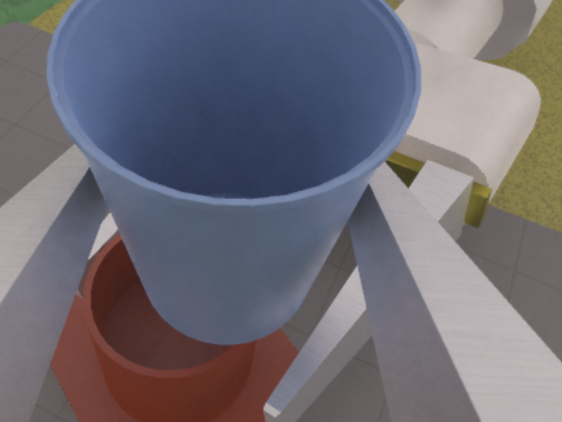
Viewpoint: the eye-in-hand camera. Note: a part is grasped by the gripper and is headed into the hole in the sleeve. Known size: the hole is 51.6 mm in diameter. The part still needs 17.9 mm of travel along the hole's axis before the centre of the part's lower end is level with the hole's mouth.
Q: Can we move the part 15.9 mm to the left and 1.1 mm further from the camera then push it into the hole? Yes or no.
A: No. Tilt the part's back end 2° further from the camera, pivoting on its lower end. Then make that move, and slide it straight in.
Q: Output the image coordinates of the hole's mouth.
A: [174, 289]
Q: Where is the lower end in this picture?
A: [227, 262]
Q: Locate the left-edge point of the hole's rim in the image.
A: [91, 290]
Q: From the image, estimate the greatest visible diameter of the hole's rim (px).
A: 166 px
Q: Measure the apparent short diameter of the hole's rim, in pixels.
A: 148 px
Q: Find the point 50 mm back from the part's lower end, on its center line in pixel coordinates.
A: [232, 158]
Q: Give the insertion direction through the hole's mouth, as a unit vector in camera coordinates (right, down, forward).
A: [-0.06, 0.64, 0.76]
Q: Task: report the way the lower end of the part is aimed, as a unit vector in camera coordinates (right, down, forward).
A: [-0.05, 0.61, 0.79]
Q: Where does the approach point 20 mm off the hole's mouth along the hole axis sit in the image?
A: [172, 255]
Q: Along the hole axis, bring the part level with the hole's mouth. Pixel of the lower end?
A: [225, 291]
